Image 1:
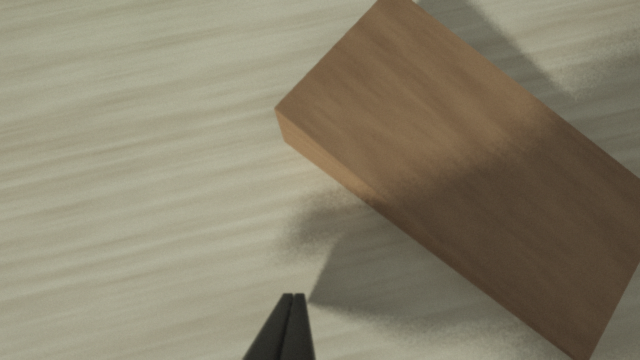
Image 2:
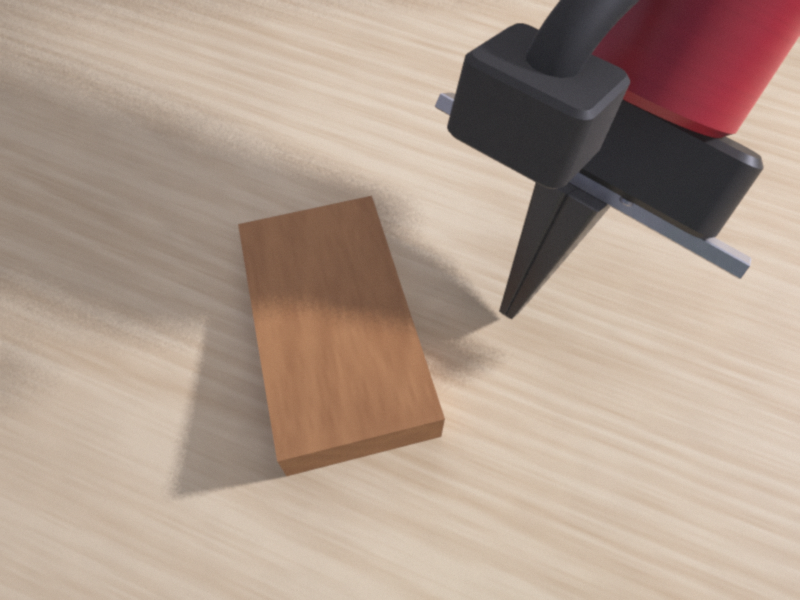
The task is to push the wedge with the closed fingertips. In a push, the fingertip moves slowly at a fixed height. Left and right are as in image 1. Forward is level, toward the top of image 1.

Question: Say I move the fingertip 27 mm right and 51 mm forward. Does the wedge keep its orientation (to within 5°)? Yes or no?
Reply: No

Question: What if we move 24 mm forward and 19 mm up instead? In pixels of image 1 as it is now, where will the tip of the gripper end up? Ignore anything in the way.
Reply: [289, 204]

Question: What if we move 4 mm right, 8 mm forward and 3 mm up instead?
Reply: [310, 275]

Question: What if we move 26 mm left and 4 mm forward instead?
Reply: [202, 291]

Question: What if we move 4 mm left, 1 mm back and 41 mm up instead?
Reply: [242, 327]
